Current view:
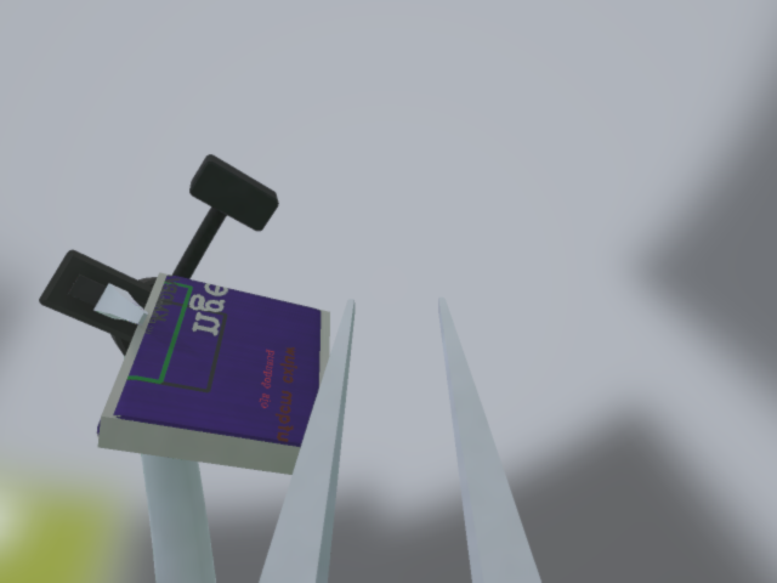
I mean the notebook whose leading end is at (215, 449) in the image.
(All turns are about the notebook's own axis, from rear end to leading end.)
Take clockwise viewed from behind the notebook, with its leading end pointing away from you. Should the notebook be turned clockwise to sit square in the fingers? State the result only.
no
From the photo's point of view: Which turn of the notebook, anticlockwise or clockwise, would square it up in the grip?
clockwise
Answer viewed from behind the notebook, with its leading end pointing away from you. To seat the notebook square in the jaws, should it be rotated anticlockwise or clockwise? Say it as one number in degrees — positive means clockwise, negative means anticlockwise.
-19
